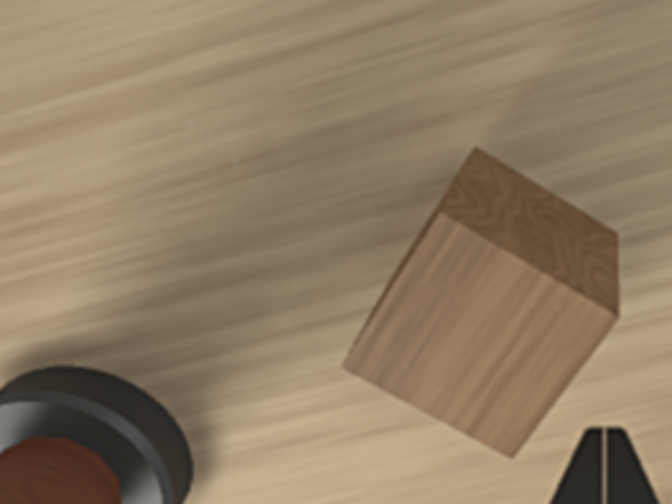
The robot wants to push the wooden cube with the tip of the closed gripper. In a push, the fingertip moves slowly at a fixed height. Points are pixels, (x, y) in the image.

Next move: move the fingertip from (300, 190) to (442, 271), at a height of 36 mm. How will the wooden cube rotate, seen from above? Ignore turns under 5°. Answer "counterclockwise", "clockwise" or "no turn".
no turn
